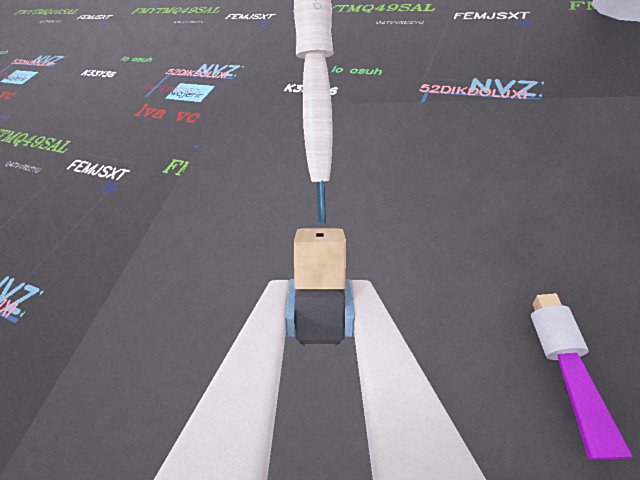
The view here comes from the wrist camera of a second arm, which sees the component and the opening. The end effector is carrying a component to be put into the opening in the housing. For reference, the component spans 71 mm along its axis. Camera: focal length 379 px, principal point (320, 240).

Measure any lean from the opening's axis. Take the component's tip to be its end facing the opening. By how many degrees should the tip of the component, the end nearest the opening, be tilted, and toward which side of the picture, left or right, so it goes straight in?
3° to the left
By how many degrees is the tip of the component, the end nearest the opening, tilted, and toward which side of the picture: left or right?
3° to the right
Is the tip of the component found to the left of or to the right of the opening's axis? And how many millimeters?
0 mm
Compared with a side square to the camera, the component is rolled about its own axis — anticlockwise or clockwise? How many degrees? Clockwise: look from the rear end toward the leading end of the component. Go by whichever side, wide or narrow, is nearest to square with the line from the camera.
Can't tell exactly from this view: somewhere between 4° anticlockwise and 32° anticlockwise. I'd look again from closer, or from another side.
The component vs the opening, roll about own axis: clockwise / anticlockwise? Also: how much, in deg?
Can't tell exactly from this view: somewhere between 1° clockwise and 27° anticlockwise. I'd look again from closer, or from another side.
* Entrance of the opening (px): (319, 234)
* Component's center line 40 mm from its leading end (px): (313, 25)
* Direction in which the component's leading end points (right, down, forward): [0.04, 0.97, 0.23]
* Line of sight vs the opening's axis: 77°
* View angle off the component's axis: 79°
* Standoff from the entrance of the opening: 3 mm
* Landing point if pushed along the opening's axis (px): (322, 233)
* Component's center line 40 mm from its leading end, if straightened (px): (322, 25)
